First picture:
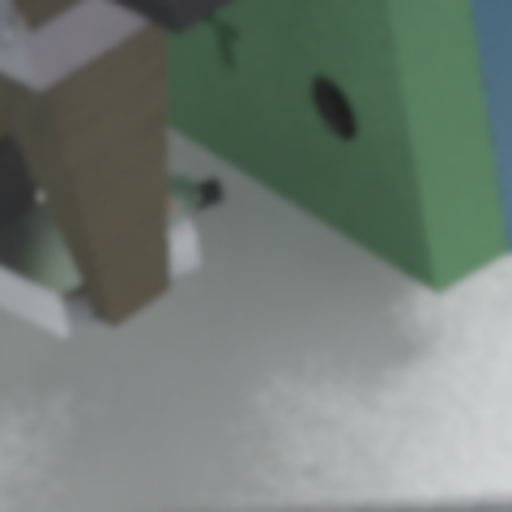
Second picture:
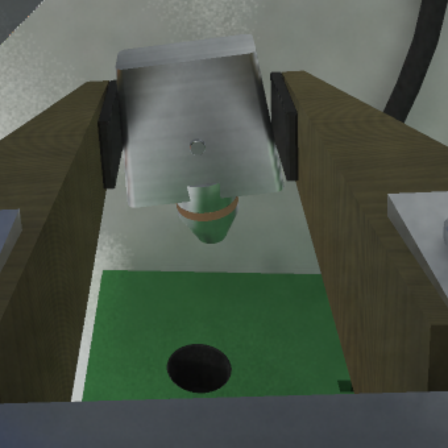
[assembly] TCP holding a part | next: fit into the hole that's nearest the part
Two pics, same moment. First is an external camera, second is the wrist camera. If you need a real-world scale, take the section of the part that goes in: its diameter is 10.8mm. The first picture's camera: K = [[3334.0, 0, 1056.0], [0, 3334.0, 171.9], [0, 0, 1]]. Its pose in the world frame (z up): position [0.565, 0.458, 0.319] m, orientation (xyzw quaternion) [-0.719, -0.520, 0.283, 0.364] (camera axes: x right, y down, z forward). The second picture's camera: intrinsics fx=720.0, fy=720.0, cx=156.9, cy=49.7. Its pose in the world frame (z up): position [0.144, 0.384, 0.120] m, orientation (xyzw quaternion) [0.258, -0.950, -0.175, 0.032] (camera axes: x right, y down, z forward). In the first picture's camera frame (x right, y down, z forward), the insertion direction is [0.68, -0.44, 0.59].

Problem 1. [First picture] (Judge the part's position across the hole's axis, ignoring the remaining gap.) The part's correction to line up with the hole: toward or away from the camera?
Toward
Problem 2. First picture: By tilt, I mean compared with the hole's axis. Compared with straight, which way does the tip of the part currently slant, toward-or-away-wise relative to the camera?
Away from the camera
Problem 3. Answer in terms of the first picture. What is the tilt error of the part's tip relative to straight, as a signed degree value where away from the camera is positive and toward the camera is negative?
+9°
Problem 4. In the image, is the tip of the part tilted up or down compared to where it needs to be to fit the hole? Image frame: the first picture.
up
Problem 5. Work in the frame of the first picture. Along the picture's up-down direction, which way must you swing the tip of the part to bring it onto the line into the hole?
Downward
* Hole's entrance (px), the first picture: (333, 108)
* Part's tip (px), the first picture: (188, 189)
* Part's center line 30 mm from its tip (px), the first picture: (45, 276)
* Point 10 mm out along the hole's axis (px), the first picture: (285, 134)
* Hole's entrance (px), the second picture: (199, 367)
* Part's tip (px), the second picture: (212, 234)
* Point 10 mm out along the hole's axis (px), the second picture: (200, 324)
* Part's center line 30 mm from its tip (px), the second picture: (189, 84)
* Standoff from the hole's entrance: 28.2 mm
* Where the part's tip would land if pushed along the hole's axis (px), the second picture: (208, 359)
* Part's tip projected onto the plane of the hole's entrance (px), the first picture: (329, 114)
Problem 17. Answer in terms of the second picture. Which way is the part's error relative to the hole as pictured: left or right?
Right
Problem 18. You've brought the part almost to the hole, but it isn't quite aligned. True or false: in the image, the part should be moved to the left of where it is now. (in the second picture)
True
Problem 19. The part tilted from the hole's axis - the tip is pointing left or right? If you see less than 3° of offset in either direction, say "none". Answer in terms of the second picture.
Right
